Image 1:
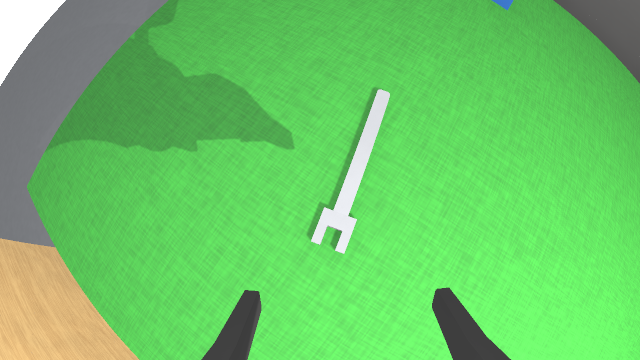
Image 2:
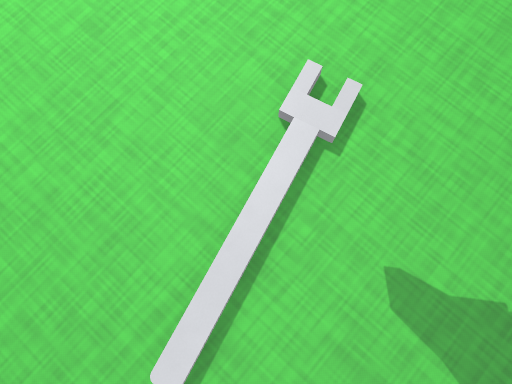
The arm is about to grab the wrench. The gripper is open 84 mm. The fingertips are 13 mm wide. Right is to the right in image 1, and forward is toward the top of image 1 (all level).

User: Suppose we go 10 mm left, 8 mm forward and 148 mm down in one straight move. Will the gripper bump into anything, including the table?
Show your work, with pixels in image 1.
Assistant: Path of the gripper's tip: (348, 302) to (327, 270)
Height above the table: 165 mm to 18 mm
Nothing is in the way.
Answer: No.
